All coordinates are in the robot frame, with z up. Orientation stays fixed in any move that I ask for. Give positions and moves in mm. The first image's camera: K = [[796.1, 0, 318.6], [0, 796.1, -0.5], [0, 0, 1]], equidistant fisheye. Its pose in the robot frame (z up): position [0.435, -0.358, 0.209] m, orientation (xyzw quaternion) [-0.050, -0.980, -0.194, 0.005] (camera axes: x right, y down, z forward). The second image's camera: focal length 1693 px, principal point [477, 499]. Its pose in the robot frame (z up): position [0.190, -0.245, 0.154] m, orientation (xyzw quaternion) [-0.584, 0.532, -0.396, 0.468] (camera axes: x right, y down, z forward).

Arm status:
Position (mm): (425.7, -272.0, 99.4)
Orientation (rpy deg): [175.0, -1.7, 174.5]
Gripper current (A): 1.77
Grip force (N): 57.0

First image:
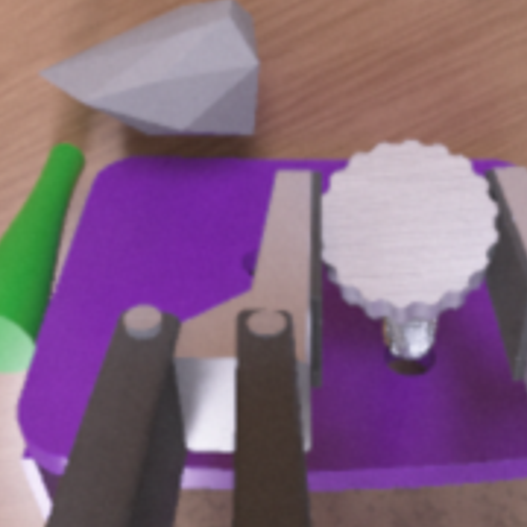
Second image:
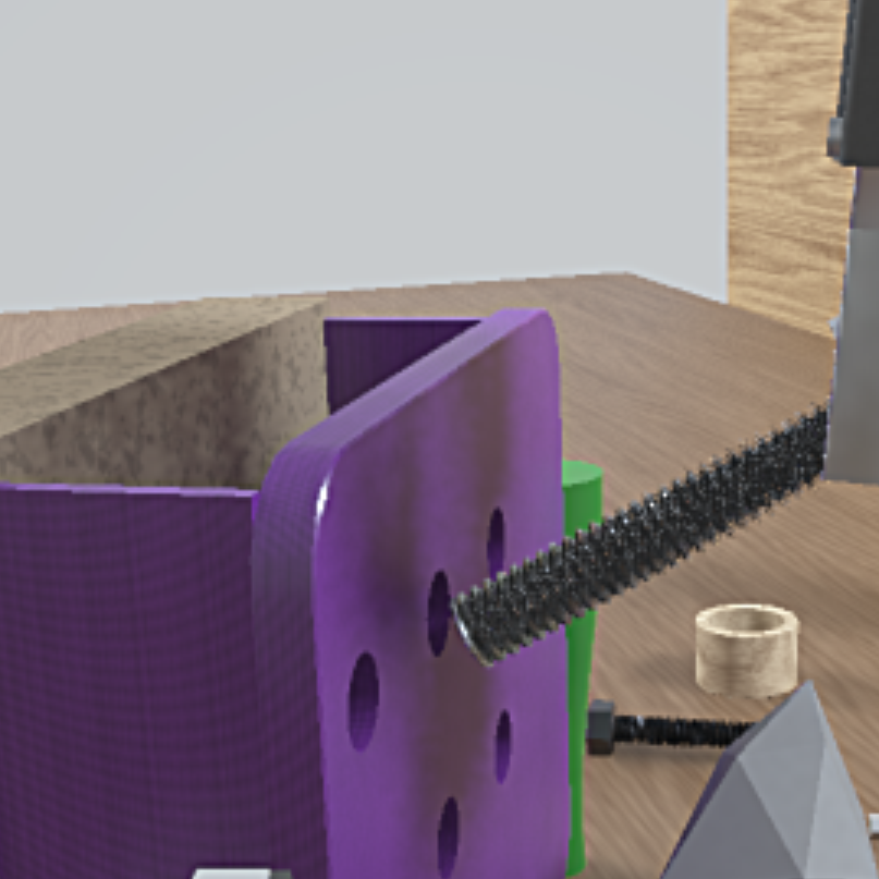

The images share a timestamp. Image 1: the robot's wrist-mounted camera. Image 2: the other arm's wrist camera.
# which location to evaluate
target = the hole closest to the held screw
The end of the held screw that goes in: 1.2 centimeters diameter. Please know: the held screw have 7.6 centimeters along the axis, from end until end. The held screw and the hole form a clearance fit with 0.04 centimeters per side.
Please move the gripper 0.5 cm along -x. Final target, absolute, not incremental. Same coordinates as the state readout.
(420.7, -272.0, 99.4)
